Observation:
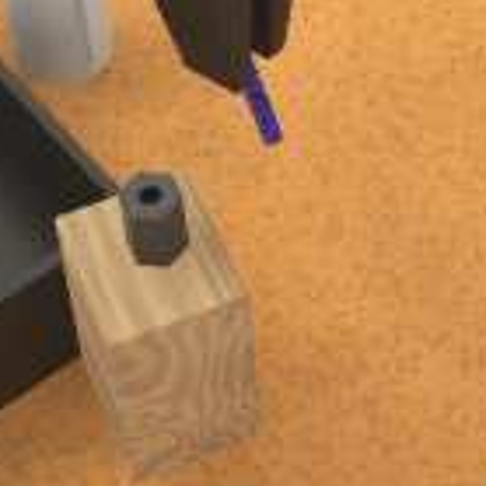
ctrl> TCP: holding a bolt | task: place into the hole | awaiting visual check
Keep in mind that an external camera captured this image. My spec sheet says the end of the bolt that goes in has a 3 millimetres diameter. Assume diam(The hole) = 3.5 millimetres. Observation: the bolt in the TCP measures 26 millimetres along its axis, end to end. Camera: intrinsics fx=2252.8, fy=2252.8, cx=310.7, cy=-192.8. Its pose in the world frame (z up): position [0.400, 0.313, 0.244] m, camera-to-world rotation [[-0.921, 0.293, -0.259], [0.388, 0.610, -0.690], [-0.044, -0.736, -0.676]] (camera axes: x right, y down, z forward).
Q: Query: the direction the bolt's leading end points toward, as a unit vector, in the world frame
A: [-0.18, 0.07, -0.98]

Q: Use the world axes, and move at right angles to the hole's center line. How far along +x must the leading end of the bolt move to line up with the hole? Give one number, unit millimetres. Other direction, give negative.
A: 14.3

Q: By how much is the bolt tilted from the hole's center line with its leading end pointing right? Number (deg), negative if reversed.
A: 11

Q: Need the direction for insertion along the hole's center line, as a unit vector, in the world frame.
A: [0.00, 0.00, -1.00]

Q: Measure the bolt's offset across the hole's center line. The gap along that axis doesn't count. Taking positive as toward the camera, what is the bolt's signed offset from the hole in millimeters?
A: +14.7 mm

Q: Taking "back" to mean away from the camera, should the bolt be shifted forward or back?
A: back

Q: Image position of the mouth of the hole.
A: [150, 193]

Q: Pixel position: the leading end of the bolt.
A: [273, 138]

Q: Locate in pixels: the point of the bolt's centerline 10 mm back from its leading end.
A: [255, 93]

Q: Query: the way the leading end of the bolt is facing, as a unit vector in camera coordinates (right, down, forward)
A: [0.24, 0.71, 0.66]

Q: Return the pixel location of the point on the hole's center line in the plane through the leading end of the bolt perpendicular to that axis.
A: [132, 76]

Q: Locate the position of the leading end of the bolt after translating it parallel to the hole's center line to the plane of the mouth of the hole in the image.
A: [283, 255]

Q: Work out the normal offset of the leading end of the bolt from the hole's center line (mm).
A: 24.0 mm
